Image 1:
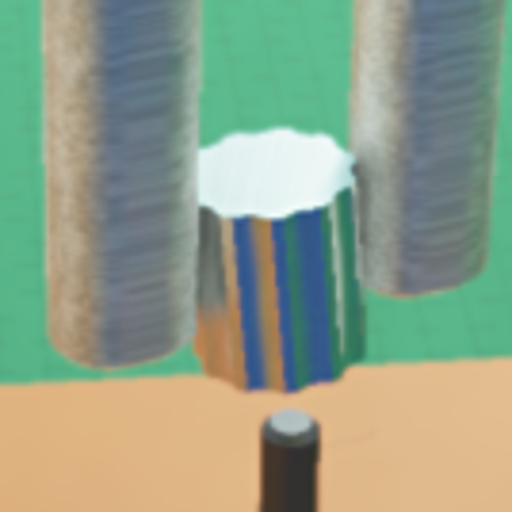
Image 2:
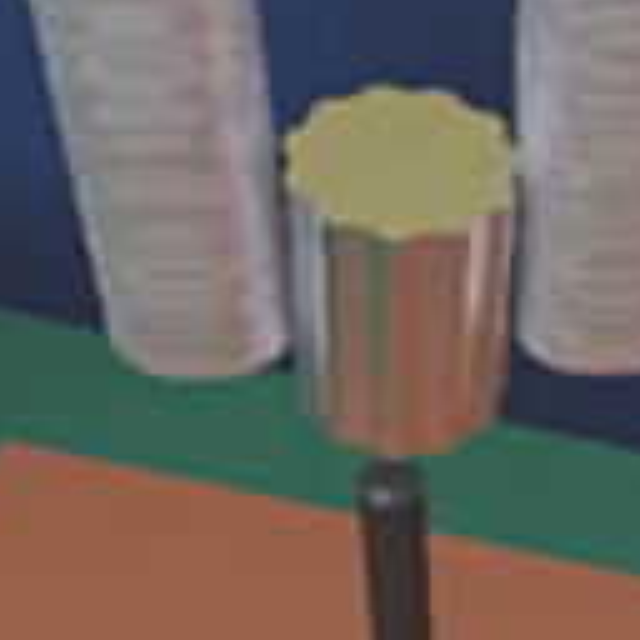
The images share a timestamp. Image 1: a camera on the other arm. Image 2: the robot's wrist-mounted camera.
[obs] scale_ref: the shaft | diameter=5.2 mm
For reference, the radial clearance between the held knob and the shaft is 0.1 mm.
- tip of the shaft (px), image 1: (290, 421)
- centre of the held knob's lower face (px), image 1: (281, 346)
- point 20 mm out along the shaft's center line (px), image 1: (296, 223)
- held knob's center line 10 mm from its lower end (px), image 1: (272, 244)
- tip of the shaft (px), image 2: (390, 473)
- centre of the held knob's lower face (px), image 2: (399, 382)
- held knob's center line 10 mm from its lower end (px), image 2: (401, 258)
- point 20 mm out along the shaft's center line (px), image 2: (372, 222)
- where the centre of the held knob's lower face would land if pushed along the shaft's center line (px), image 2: (404, 473)
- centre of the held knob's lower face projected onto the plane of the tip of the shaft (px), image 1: (279, 424)
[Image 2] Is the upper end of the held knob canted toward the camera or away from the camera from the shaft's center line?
toward
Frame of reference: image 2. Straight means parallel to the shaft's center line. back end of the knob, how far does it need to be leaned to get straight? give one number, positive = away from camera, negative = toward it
+4°
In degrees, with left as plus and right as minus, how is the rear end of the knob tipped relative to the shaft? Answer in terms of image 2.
-3°
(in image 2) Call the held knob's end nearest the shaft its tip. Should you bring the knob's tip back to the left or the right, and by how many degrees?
The right, 3°
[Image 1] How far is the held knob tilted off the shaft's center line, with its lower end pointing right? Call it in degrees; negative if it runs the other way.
+5
